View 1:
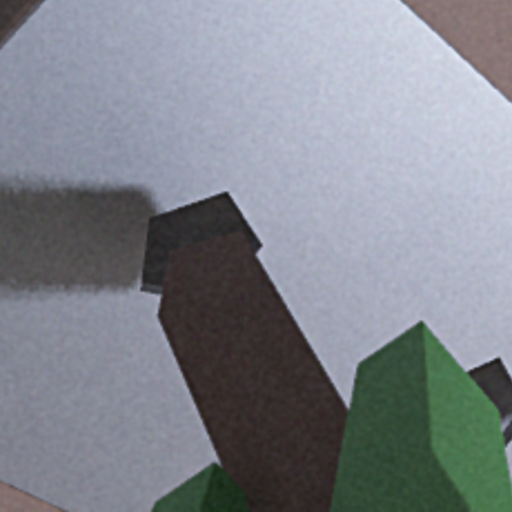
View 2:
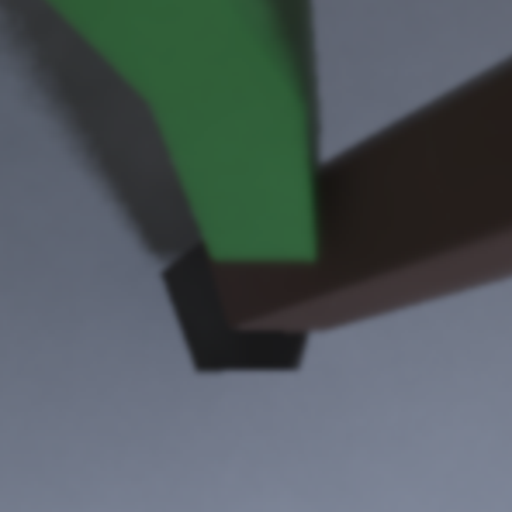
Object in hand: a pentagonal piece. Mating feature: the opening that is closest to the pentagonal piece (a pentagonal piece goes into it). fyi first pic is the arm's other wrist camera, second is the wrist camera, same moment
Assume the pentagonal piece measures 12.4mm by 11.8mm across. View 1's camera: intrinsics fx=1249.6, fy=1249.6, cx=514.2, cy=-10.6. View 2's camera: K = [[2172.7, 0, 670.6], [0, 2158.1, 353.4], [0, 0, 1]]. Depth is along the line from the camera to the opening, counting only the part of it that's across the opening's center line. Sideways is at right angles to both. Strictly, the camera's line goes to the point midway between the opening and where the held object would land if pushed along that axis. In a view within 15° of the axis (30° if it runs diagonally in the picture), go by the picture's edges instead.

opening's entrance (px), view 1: (199, 250)
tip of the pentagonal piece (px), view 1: (212, 282)
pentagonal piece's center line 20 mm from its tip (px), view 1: (269, 392)
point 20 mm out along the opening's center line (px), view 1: (256, 340)
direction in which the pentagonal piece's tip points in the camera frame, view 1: [-0.47, -0.32, 0.83]
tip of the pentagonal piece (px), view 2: (277, 266)
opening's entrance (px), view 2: (245, 299)
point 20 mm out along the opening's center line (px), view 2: (316, 275)
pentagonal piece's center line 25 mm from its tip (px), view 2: (362, 229)
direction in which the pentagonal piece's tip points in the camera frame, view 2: [-0.41, 0.07, 0.91]
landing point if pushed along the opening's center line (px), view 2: (245, 278)
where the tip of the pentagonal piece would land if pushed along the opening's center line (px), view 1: (187, 242)

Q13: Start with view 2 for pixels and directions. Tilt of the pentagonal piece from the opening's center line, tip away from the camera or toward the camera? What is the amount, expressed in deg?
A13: away, 3°

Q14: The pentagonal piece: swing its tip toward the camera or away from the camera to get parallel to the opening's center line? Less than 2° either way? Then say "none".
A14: toward

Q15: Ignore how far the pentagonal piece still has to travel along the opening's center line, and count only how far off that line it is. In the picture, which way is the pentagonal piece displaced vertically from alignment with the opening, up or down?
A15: Up

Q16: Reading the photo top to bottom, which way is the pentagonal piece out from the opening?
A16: Toward the top

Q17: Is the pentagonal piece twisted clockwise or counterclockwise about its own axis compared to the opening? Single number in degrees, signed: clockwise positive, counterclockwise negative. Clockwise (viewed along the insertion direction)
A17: +3

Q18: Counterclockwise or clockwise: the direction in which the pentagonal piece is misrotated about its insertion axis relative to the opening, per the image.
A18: clockwise

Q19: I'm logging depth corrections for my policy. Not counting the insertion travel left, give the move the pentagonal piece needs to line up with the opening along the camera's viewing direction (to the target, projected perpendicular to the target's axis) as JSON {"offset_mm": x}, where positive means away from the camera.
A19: {"offset_mm": -0.6}

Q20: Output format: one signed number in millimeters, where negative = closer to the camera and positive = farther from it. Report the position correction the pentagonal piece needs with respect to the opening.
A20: -0.6

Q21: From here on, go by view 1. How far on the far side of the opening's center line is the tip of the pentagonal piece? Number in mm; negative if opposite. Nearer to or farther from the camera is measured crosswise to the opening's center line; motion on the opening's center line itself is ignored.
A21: -1.7

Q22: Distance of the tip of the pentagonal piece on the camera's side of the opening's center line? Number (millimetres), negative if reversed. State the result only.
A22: +1.7
